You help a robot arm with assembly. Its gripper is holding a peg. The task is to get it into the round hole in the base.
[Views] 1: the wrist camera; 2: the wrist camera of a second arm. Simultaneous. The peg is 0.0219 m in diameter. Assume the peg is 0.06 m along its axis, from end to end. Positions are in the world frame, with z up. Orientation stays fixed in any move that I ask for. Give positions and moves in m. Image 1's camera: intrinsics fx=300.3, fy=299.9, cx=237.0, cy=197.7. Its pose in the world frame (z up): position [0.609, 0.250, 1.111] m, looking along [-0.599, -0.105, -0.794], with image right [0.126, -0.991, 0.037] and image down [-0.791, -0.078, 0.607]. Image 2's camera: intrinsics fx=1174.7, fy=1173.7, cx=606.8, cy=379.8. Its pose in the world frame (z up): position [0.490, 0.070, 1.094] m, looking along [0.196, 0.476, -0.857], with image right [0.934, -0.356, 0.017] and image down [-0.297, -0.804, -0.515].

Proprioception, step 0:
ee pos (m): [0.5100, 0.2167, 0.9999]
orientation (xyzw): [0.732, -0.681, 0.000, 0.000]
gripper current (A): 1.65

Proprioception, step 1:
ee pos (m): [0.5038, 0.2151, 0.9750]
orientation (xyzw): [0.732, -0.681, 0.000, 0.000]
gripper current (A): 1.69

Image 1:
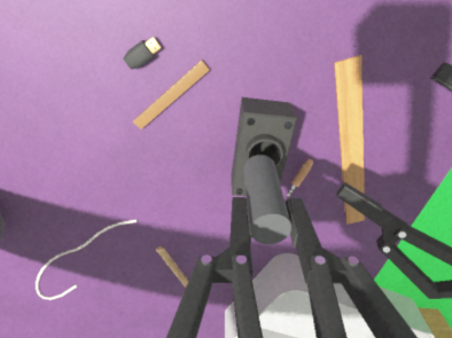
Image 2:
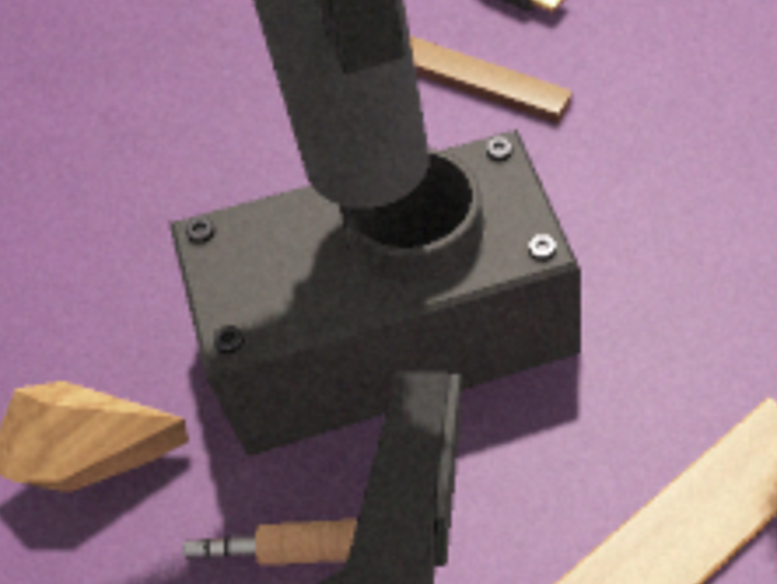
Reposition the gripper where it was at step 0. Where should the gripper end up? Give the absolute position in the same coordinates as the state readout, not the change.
[0.5100, 0.2167, 0.9999]
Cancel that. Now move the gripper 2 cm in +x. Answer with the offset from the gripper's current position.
[0.0200, 0.0000, 0.0000]
